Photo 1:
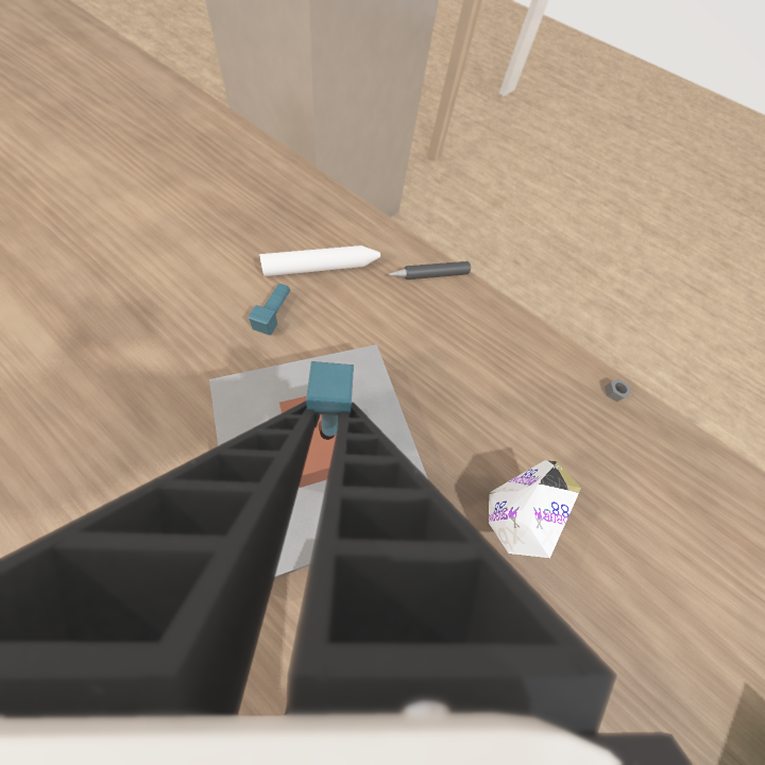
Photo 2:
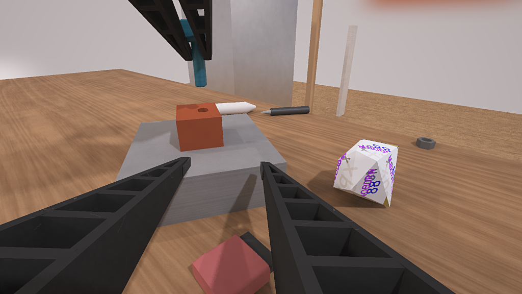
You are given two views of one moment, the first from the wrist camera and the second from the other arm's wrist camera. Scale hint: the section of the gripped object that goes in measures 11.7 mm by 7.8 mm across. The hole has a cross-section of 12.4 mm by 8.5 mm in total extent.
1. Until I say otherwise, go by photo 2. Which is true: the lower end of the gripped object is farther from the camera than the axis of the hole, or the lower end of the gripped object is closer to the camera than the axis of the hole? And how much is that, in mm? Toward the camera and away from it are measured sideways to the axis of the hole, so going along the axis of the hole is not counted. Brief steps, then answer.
Photo 2: tip at (201, 86), hole at (202, 110)
Photo 1: tip at (330, 425), hole at (326, 429)
Let g be the gap along the axis, d the offset away from photo 2's camera, and s the offset to the right in photo 2
s ≈ 0.7 mm
In photo 2 it looks 18.4 mm out along the axis: 0.96 g + 0.28 d = 18.4
In photo 1 it looks 1.8 mm out along the axis: 0.35 g + 0.92 d + 0.15 s = 1.8
Solving: g = 21.0 mm, d = -6.1 mm
=> 6.1 mm closer
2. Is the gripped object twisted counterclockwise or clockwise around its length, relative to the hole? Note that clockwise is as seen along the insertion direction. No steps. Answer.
Clockwise
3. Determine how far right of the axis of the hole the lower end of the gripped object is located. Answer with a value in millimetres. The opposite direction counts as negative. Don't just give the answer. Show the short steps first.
Tip at (201, 86), hole at (202, 110)
Gap along the axis ≈ 20.9 mm
Pushed straight in, it lands at (204, 112)
Its miss has a component of 0.9 px right
Scale that way ≈ 1.24 px/mm
Offset = 0.9 / 1.24 = 0.7 mm
=> 0.7
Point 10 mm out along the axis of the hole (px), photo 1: (326, 422)
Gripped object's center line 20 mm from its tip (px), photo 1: (330, 408)
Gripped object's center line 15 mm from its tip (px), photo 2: (199, 65)
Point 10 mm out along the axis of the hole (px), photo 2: (201, 98)
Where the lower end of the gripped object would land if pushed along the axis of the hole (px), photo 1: (330, 439)
